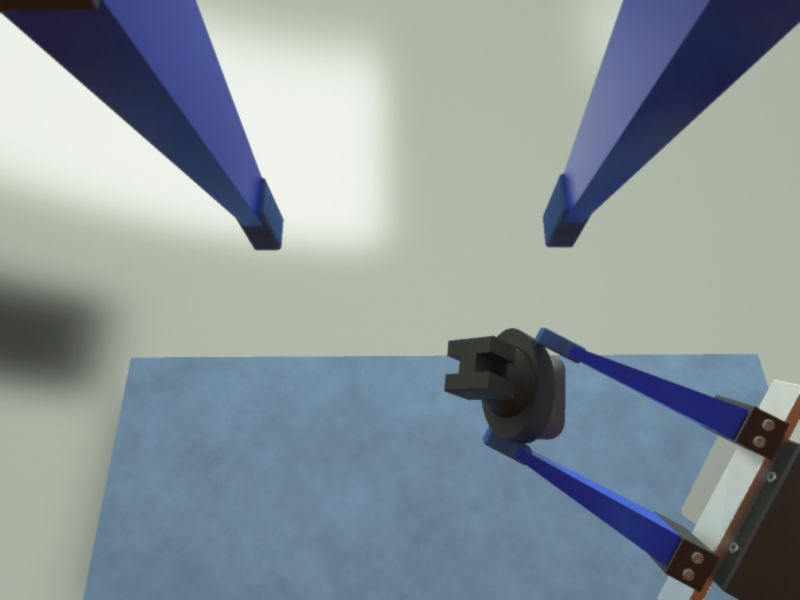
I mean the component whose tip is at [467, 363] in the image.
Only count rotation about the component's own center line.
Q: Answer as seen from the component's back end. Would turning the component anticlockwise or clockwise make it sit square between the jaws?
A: Anticlockwise
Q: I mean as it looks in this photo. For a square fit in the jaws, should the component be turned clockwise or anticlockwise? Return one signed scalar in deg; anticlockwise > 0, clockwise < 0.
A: -28.7
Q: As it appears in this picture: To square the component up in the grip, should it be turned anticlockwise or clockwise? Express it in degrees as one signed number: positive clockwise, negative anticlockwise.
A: +28.7
